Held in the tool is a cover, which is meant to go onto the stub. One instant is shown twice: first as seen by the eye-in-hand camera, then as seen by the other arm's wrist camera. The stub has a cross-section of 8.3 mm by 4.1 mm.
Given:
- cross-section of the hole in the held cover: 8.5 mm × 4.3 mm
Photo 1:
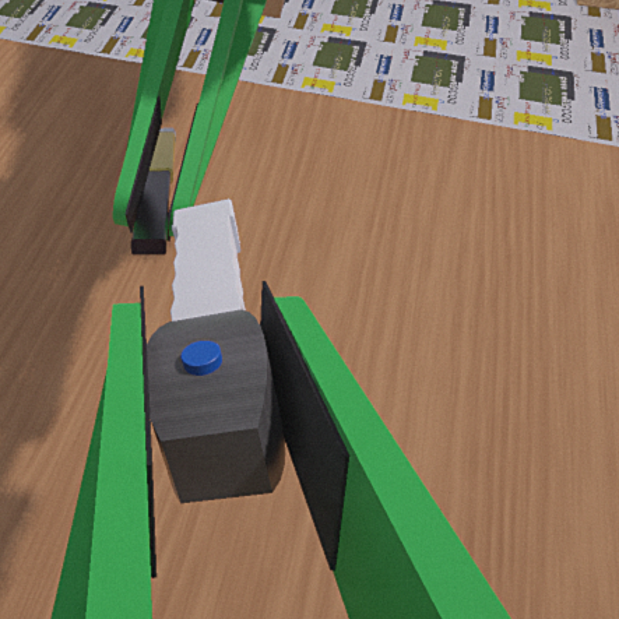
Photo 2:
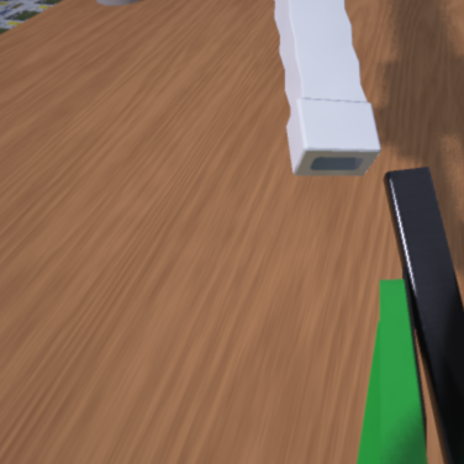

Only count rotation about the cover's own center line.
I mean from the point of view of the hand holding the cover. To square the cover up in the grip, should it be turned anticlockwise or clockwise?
clockwise
